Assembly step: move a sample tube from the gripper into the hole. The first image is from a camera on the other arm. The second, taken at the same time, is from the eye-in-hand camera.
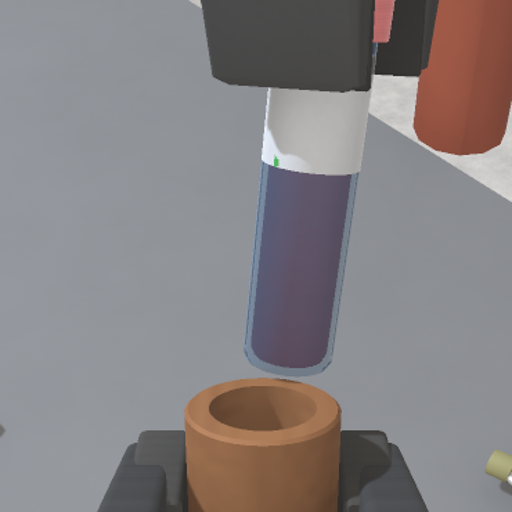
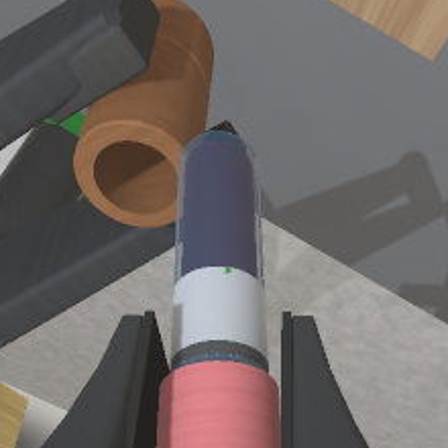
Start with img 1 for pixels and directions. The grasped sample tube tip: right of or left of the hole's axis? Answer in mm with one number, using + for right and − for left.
2.8

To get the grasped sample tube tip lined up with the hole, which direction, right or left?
left

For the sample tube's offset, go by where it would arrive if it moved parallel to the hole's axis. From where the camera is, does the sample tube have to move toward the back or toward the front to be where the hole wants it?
front

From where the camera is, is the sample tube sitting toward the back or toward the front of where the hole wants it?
back

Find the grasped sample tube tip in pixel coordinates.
(287, 360)

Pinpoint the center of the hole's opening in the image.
(262, 407)

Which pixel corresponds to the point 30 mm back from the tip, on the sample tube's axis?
(317, 106)

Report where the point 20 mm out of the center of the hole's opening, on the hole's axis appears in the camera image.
(262, 230)

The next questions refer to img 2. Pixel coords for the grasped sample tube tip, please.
(219, 162)

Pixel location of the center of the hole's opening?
(136, 179)

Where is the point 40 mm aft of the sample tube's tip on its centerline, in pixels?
(219, 414)

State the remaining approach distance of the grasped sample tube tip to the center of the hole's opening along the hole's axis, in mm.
0.7 mm

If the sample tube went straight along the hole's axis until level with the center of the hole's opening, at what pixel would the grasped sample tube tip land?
(219, 159)

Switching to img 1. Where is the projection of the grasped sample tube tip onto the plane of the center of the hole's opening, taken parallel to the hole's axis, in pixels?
(287, 365)

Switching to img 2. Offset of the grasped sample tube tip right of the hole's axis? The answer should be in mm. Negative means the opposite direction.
10.9

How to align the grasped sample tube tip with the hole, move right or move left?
left
